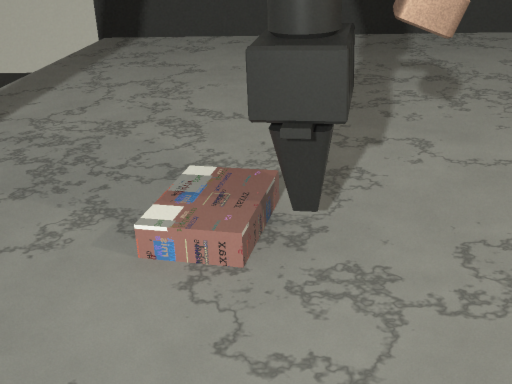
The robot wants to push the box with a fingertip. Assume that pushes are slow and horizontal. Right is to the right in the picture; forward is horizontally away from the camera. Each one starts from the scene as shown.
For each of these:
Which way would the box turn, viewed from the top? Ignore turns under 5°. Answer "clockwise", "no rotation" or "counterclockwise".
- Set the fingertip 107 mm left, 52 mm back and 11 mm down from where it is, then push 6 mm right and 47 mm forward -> clockwise
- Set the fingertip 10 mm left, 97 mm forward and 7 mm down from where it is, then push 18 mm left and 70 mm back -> clockwise
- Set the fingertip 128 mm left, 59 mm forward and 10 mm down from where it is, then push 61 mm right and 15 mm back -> clockwise
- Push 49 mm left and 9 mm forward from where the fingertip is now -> no rotation
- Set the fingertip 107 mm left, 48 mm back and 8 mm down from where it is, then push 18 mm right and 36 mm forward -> clockwise
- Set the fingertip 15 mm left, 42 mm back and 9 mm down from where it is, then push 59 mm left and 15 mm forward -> clockwise
